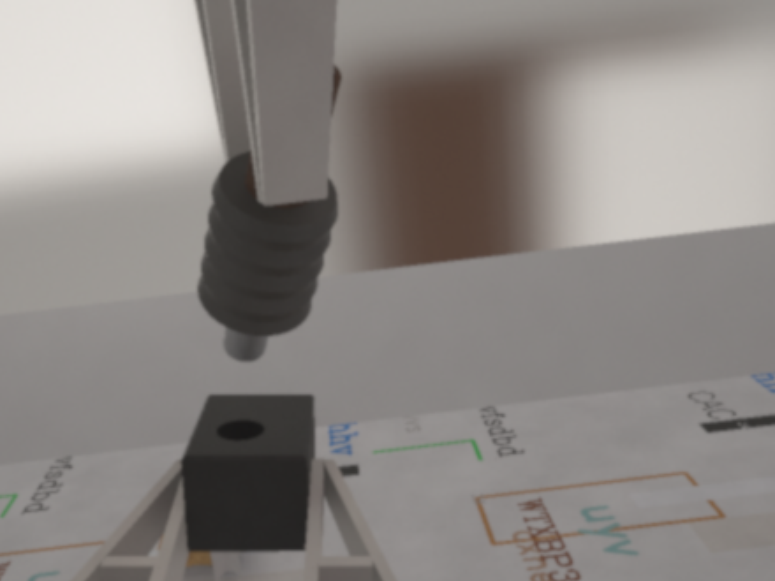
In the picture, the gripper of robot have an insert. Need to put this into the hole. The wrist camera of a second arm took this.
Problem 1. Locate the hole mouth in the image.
(240, 430)
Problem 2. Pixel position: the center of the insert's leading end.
(244, 346)
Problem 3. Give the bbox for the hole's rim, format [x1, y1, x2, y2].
[216, 420, 264, 440]
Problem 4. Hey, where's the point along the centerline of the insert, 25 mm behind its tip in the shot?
(271, 221)
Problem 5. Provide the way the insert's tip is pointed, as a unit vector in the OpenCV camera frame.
[-0.23, 0.67, 0.70]
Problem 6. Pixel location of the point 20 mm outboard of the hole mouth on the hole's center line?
(234, 307)
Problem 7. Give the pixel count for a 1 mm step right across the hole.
6.5
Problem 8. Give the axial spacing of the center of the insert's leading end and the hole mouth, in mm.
13 mm
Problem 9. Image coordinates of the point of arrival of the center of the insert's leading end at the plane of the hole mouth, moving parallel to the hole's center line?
(247, 426)
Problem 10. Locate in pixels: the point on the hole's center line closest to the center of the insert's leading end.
(236, 349)
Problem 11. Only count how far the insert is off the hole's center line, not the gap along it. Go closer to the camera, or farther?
Closer.
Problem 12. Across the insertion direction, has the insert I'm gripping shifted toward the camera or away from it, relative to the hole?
It has shifted away from the camera.
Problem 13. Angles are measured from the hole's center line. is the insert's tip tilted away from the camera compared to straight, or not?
yes
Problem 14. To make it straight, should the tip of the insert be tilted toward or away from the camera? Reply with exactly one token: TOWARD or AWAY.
TOWARD
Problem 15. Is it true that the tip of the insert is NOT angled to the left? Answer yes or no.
no
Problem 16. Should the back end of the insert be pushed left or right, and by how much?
Left, 9.7°
